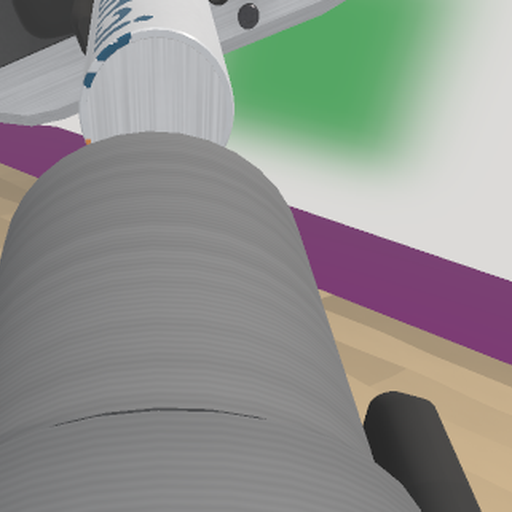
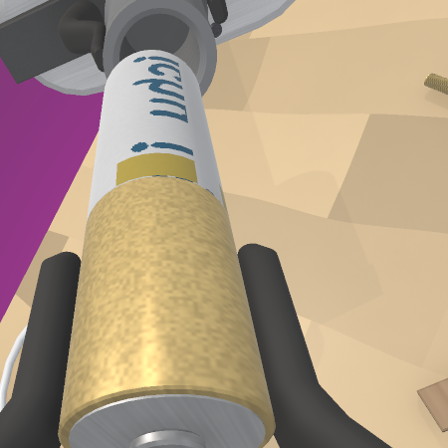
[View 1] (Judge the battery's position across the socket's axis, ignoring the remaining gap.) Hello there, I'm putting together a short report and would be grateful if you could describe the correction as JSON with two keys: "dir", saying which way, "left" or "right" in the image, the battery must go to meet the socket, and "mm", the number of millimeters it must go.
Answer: {"dir": "left", "mm": 1.1}
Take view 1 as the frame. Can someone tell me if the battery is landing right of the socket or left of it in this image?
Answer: It's landing right of it.
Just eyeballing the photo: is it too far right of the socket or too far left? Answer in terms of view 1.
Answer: It's too far right.
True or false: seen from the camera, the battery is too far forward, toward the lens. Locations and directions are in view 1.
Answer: True
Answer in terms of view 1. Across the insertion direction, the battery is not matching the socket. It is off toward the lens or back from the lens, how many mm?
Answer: Toward the lens, 4.0 mm.
